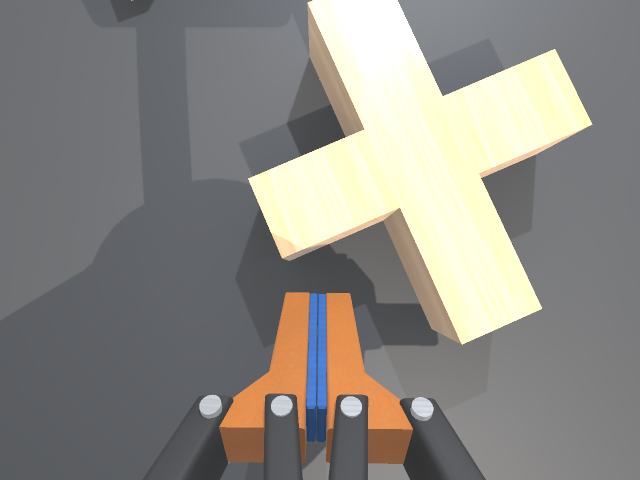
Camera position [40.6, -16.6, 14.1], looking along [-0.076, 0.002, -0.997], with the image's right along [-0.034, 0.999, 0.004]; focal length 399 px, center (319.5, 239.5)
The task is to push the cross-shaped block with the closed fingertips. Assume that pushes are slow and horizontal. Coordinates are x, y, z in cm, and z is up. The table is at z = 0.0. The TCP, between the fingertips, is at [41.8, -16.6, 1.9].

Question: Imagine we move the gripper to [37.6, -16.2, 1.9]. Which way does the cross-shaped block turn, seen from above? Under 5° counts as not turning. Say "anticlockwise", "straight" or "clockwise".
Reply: clockwise

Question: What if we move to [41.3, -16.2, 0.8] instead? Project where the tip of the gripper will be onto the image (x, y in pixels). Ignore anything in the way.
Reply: [329, 290]
